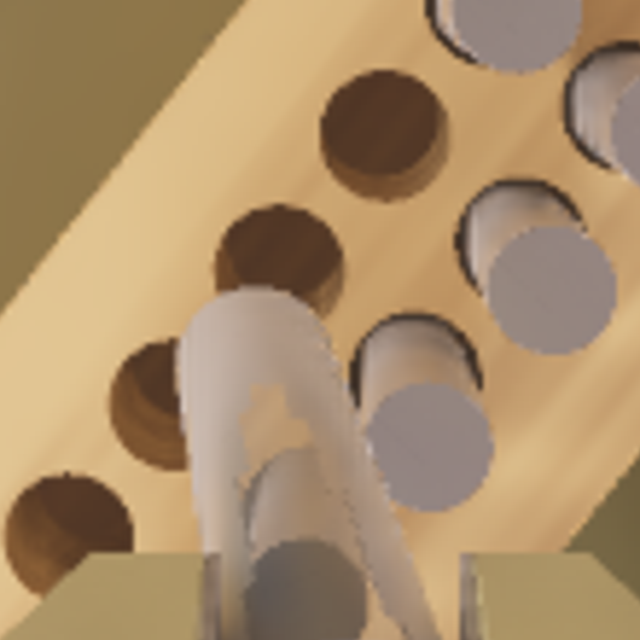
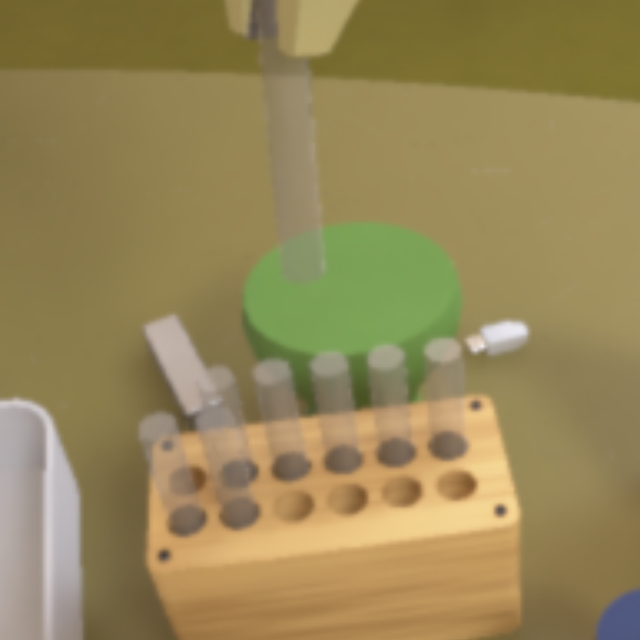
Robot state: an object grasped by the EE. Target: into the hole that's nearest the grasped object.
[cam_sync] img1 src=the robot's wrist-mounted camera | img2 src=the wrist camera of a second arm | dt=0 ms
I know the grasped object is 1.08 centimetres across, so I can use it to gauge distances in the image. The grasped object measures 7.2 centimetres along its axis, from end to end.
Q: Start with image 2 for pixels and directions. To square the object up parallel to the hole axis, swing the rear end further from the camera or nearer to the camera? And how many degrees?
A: Nearer, 7 degrees
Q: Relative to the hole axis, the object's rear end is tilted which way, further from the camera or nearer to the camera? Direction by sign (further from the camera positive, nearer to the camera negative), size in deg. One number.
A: +7
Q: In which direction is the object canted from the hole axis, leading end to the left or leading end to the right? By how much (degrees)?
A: Left, 2 degrees
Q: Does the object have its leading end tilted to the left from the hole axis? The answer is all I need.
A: Yes
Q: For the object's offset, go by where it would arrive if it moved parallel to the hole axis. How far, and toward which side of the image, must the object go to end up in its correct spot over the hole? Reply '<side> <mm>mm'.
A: right 2mm
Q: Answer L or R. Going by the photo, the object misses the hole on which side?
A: L
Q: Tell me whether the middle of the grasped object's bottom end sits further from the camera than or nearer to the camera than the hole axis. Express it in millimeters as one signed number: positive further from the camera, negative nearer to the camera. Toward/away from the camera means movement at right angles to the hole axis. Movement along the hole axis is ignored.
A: -2
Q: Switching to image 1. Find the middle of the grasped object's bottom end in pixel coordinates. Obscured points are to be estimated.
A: (254, 362)
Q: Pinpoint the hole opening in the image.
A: (279, 270)
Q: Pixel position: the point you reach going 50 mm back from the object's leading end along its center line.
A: (314, 596)
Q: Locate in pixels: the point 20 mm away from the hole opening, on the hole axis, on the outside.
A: (275, 294)
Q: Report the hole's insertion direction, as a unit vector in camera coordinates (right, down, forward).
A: [0.07, 0.02, 1.00]
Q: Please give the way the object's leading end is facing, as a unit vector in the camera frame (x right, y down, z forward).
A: [-0.02, -0.08, 1.00]
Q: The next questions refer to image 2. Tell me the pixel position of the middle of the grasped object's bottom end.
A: (303, 274)
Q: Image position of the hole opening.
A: (347, 499)
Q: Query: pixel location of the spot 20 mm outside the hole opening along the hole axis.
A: (340, 453)
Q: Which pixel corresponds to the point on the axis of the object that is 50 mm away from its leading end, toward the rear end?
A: (286, 83)
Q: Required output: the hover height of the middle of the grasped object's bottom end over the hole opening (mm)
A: 87 mm
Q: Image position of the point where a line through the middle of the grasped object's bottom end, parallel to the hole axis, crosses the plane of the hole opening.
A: (340, 505)
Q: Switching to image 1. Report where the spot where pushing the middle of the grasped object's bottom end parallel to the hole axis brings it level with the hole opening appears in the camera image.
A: (277, 238)
